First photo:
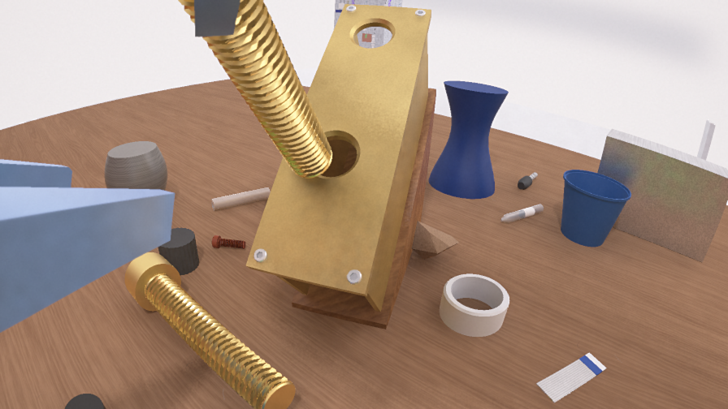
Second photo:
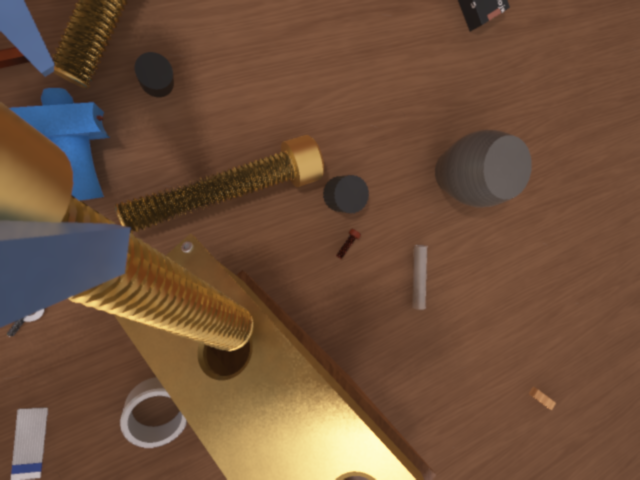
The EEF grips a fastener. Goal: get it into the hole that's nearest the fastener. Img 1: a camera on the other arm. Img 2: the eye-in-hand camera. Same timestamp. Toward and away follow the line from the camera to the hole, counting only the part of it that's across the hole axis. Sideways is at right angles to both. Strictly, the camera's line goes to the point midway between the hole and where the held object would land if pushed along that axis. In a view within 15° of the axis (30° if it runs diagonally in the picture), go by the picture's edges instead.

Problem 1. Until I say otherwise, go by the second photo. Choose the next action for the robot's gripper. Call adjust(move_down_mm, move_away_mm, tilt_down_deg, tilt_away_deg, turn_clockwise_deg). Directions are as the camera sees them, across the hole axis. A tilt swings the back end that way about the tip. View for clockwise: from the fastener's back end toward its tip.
adjust(9.4, 0.1, 1, -2, 0)
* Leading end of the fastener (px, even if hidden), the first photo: [311, 159]
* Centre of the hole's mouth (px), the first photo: [332, 153]
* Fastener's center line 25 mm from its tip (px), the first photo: [294, 129]
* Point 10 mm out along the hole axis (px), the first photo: [327, 141]
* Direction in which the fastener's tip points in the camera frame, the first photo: [0.15, 0.37, 0.92]
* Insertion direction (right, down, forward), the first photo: [0.13, 0.40, 0.91]
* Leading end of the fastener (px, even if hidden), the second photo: [232, 327]
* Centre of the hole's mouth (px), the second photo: [224, 349]
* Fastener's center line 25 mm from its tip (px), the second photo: [206, 315]
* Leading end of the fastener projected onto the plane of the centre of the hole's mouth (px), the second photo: [233, 328]
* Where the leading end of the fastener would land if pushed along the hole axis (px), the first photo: [311, 159]
